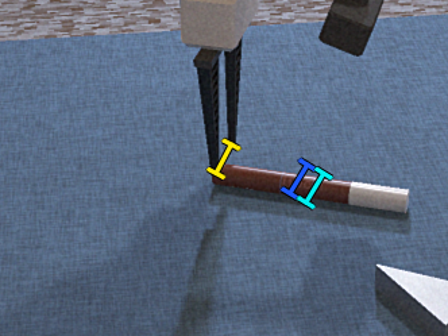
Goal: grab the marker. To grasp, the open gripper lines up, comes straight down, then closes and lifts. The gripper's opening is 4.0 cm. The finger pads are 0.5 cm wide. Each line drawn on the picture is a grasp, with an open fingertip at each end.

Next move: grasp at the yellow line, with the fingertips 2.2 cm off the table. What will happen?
The fingers miss it, and close on air.
